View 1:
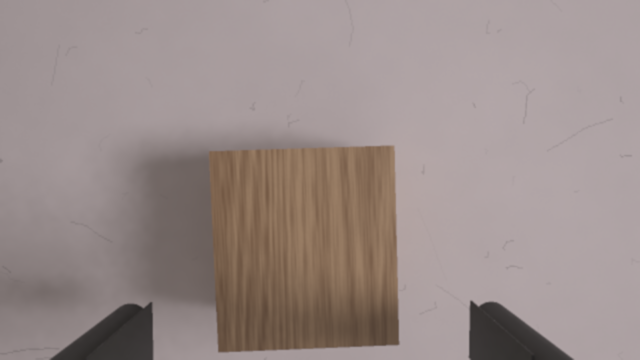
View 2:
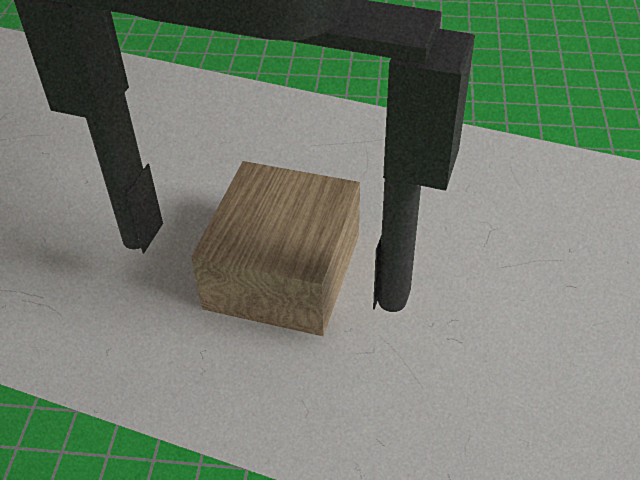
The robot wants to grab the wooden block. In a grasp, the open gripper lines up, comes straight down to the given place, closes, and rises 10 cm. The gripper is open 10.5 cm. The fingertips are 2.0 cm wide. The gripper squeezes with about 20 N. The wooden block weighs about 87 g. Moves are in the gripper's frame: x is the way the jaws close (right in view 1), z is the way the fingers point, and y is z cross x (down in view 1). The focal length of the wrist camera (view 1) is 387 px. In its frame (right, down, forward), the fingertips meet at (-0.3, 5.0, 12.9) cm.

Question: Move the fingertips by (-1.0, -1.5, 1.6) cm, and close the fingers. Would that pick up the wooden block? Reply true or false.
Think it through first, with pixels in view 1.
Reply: Open fingertips: (142, 272) and (425, 271)
Their height above the table: 1.9 cm
Way in: clear.
The fingers overlap it by 1.8 cm from their tips.
Width at the pads: 5.9 cm
Once gripped, the pads press on it head-on.
Weight: about 87 g
Center of mass: (306, 238), 1.2 cm horizontally from the middle of where it's gripped
The pads can hold that.
Answer: true
